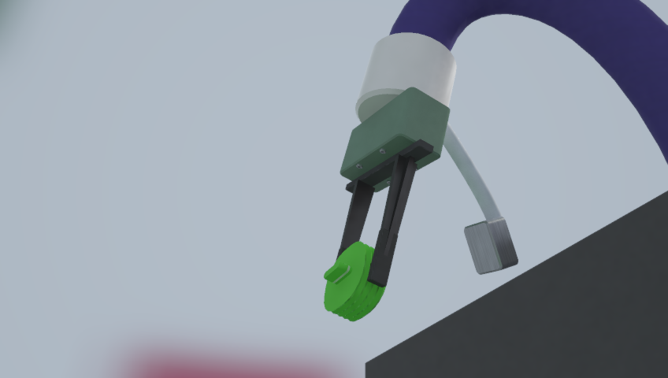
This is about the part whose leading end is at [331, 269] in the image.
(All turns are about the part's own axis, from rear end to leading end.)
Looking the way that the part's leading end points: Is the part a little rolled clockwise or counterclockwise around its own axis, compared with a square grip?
Clockwise
